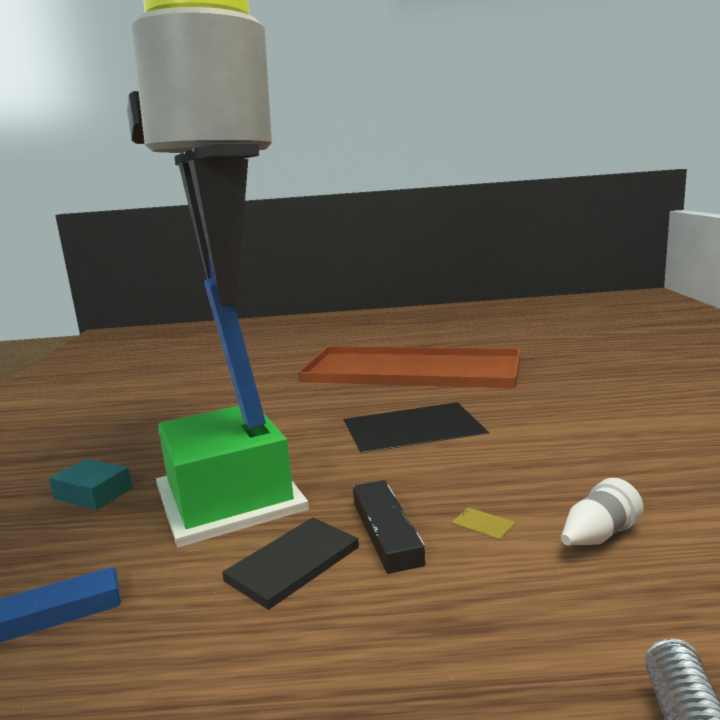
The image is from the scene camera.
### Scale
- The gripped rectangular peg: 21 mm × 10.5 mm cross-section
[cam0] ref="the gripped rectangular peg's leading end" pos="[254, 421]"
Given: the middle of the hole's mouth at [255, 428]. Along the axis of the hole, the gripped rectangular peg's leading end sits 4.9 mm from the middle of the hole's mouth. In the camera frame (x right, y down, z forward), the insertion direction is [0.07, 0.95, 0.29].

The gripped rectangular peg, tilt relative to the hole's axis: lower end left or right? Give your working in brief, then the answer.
Lower end at [254, 421]
50 mm back along its center line: [234, 348]
If it were straight, that would be at [244, 345]
The difference has a component of 10.8 px left
At about 1.67 px/mm, that's 10.8 / 1.67 = 6.5 mm
Its top leans asin(6.5 / 50) = 7° that way, so its lower end points right
So: right
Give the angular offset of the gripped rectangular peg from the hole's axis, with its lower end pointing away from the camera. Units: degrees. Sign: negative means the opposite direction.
2
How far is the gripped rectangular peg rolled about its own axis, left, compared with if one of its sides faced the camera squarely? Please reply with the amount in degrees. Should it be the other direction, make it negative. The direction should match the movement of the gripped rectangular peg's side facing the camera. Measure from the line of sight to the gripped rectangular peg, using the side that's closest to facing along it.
-8
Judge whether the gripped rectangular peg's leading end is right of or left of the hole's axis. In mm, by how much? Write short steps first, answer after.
Lower end at [254, 421], hole at [255, 428]
Gap along the axis ≈ 4.9 mm
Pushed straight in, it lands at [255, 428]
Its miss has a component of 0.0 px left
Scale that way ≈ 1.6 px/mm
Offset = 0.0 / 1.6 = 0.0 mm
So: 0.0 mm
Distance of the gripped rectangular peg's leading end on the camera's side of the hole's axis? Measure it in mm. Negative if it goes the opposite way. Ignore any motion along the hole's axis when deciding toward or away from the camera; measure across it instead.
-0.1
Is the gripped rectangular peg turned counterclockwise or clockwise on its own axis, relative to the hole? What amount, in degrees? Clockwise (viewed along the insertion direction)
clockwise, 2°
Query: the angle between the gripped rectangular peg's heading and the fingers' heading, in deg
10°
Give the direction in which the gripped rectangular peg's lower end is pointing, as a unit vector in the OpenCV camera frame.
[0.19, 0.92, 0.34]
